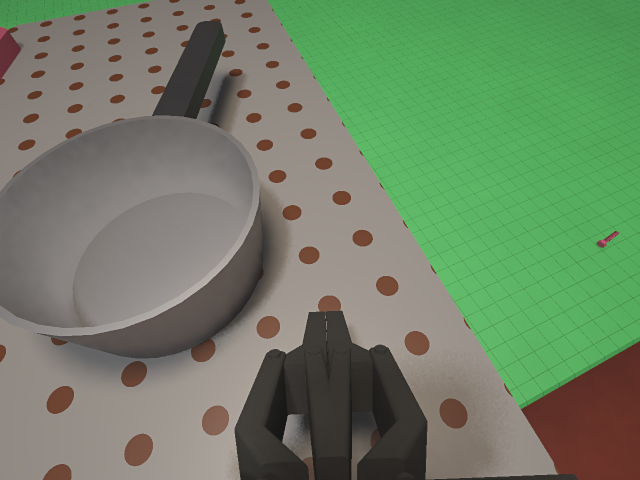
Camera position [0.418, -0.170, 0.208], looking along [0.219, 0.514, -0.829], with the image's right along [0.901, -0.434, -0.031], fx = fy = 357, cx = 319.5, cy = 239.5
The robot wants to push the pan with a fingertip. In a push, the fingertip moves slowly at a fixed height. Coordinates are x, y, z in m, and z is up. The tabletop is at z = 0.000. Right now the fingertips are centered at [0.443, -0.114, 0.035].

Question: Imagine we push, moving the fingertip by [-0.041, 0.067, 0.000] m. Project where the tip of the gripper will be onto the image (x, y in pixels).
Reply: [210, 259]

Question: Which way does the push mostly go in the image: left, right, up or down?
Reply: left

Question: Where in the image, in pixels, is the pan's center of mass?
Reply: [158, 232]

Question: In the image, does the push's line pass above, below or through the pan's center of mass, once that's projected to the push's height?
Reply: Through it

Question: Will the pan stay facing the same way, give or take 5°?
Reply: Yes

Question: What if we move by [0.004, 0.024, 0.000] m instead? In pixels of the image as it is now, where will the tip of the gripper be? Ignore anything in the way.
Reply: [313, 288]
